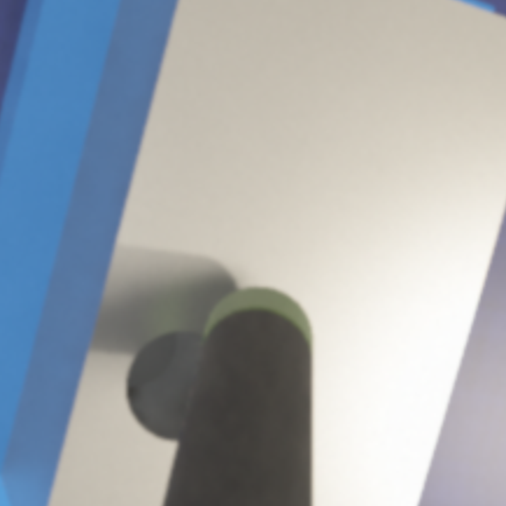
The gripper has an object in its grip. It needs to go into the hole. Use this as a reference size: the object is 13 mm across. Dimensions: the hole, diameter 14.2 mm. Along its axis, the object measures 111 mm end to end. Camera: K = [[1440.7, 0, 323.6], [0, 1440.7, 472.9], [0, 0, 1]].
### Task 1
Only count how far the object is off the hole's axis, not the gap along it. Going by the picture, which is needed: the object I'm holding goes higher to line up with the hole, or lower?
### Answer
lower

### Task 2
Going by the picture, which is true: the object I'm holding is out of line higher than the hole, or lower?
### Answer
higher

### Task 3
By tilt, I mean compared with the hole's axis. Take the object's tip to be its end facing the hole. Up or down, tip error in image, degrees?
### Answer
Up 8.0°

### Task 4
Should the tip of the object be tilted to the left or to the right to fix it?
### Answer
The tip should be tilted to the left.

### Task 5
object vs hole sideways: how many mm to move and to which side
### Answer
8 mm, left

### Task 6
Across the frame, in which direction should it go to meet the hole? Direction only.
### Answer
left

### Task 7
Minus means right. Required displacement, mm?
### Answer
8 mm
